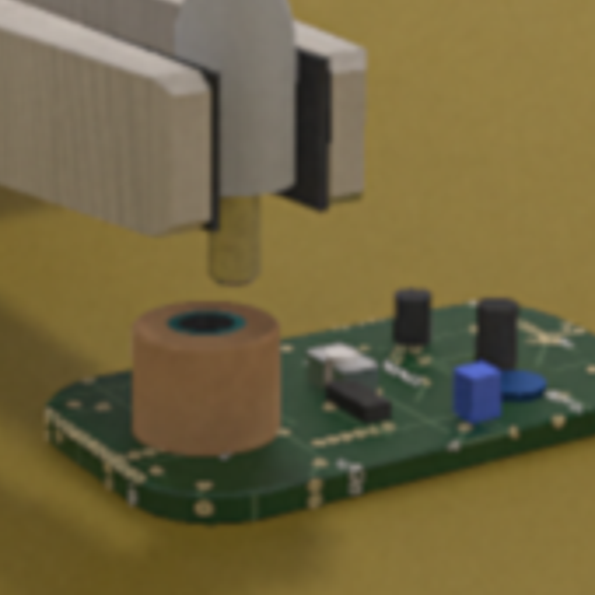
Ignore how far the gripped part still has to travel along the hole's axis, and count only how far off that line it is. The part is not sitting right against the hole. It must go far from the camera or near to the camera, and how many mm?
Far from the camera, by 5.5 mm.
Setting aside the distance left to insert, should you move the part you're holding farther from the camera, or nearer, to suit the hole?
Farther
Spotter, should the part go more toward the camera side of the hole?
No
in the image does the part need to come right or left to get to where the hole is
left
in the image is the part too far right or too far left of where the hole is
too far right
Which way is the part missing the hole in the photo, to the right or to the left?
It's missing it to the right.
